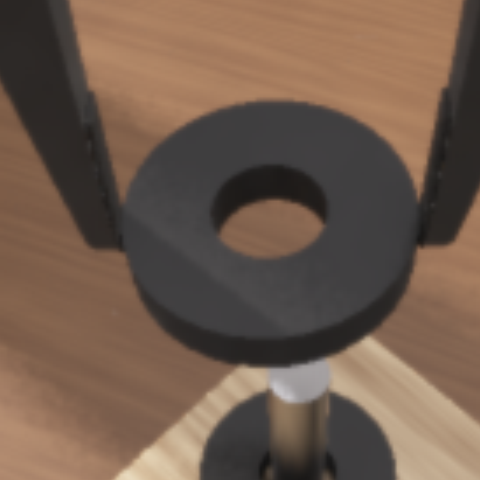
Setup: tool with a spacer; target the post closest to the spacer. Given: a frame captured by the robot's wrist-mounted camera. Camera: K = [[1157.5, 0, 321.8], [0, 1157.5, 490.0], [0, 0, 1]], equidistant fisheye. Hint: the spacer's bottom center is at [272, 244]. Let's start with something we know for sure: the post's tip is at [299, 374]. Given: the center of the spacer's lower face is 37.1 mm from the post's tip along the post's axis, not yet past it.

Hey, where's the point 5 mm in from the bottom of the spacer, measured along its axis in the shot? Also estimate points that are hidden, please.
[270, 222]

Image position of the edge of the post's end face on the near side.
[299, 402]

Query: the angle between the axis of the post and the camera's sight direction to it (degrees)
29°

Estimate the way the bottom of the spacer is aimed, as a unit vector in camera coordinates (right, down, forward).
[0.02, 0.39, 0.92]

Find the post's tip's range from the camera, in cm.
18.4 cm

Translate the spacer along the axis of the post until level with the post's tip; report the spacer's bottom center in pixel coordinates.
[275, 379]

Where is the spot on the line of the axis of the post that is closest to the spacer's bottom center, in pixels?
[300, 238]

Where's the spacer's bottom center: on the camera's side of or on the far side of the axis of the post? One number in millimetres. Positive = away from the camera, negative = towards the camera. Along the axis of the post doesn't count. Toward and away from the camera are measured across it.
-0.9

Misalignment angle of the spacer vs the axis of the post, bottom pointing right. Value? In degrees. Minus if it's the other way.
2

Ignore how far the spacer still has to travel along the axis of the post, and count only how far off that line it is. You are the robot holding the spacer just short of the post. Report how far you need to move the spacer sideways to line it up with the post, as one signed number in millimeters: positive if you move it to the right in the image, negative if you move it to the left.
+3.7 mm
